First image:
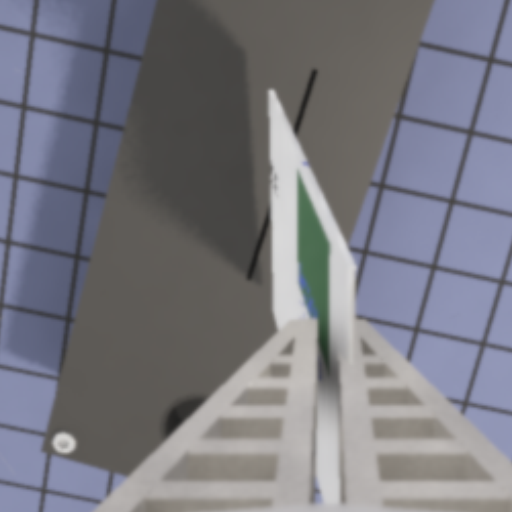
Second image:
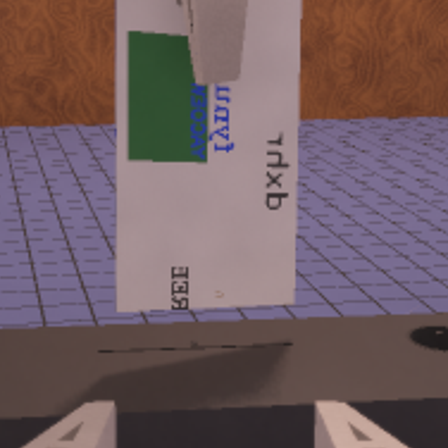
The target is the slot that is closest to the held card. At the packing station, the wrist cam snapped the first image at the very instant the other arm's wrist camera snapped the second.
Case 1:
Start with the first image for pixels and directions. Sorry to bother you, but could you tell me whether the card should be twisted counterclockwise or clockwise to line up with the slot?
Clockwise
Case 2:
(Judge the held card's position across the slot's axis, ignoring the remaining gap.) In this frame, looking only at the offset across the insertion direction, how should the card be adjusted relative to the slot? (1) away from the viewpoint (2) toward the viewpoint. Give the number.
2
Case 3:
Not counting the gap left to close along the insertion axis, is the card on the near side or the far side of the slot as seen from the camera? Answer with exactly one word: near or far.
far
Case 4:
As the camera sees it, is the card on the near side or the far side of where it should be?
the far side
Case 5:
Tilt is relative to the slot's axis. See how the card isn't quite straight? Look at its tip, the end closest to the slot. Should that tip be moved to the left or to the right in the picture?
Right
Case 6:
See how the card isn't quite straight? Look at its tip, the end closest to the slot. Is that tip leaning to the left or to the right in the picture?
Left
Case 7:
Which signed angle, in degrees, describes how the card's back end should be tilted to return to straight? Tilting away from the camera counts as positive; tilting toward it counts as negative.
-2°
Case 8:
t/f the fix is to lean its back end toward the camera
true
